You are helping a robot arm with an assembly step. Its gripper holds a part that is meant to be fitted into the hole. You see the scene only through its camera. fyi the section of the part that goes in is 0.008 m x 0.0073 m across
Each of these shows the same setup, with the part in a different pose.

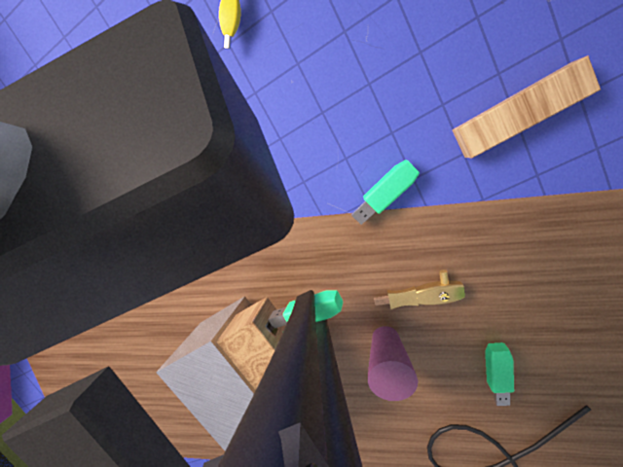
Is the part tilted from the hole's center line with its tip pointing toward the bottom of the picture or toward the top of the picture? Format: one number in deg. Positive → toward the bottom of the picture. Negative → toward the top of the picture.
-10.0
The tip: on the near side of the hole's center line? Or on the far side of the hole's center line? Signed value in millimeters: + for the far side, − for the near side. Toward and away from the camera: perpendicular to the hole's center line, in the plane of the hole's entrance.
1.0

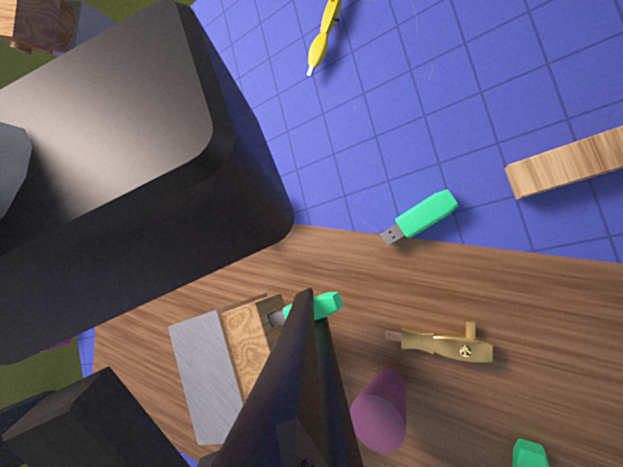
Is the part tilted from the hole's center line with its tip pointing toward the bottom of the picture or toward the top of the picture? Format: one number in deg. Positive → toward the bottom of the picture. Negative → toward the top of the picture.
-0.1
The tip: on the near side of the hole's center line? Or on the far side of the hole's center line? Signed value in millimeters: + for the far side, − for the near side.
0.1

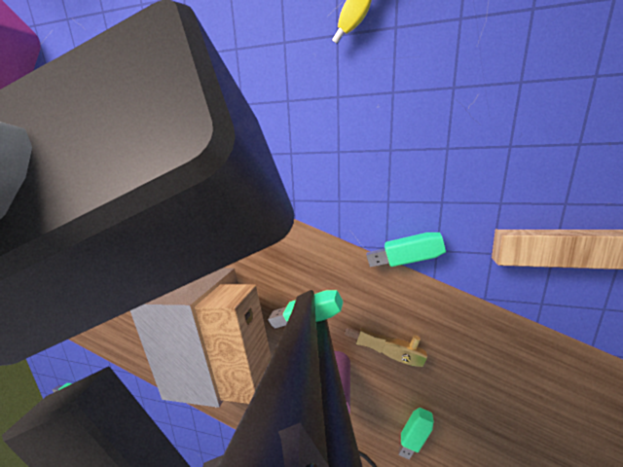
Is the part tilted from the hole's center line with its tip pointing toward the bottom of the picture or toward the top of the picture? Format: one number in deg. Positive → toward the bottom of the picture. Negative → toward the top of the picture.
14.9
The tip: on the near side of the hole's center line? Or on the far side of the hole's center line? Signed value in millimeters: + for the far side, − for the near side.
-0.9

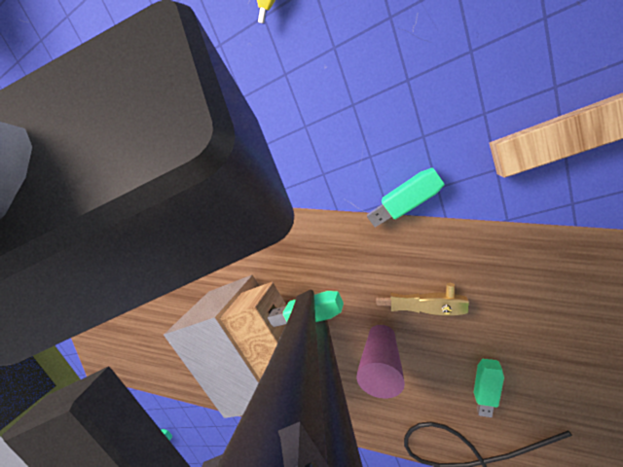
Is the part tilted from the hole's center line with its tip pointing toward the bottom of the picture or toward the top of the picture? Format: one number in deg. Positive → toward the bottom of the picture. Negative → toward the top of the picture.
-2.0
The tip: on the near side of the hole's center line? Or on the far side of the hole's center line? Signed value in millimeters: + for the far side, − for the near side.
-5.4

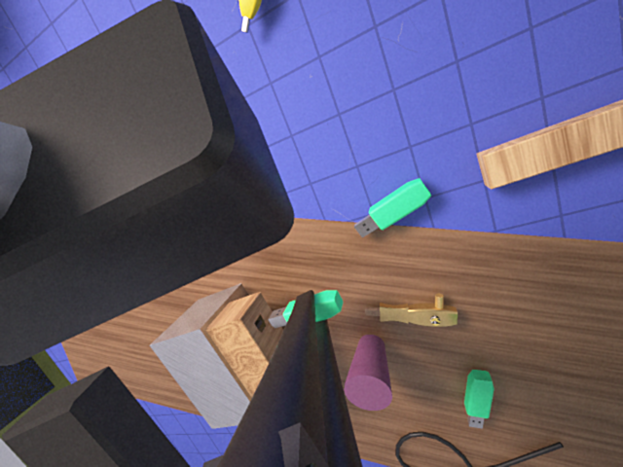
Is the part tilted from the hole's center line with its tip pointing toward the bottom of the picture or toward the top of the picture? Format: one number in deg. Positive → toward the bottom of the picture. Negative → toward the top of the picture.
0.0
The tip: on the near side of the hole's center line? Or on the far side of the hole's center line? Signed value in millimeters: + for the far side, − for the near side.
0.0

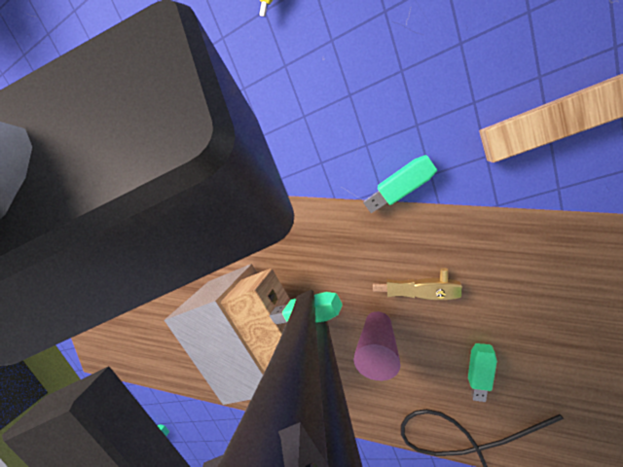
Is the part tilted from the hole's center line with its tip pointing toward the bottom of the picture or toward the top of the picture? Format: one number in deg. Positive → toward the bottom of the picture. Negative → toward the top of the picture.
-4.5
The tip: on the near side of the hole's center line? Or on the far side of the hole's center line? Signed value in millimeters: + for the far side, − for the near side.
-4.9

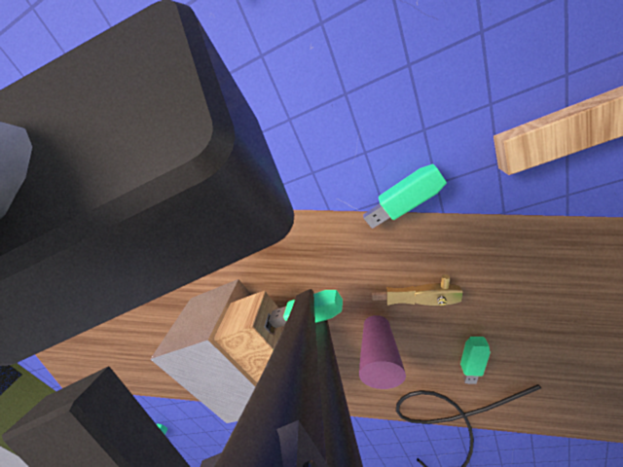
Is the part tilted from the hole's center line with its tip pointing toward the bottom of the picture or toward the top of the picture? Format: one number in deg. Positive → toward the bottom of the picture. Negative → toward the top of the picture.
-1.2
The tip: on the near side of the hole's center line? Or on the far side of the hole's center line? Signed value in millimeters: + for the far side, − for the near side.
3.2

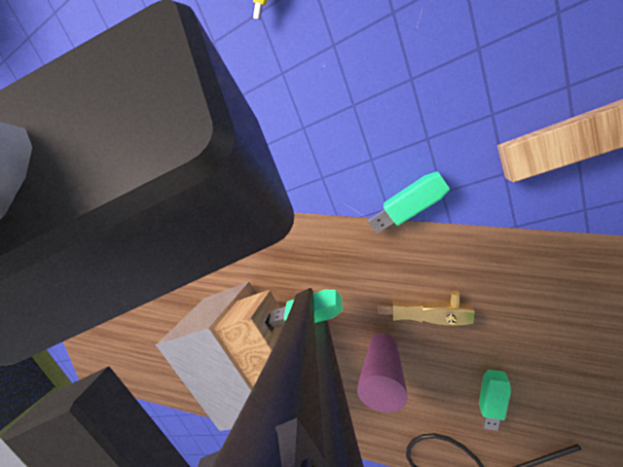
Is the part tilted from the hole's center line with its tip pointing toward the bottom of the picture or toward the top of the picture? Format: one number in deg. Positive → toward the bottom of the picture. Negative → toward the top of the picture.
0.0
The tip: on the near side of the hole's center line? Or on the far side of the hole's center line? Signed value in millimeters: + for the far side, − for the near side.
2.0
